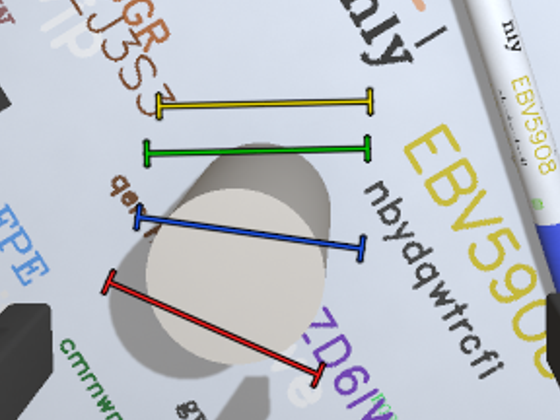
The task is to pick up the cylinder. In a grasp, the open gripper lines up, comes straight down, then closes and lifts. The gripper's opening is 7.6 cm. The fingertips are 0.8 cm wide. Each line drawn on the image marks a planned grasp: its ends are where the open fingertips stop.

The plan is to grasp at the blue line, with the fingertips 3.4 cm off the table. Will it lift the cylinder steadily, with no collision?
Yes.
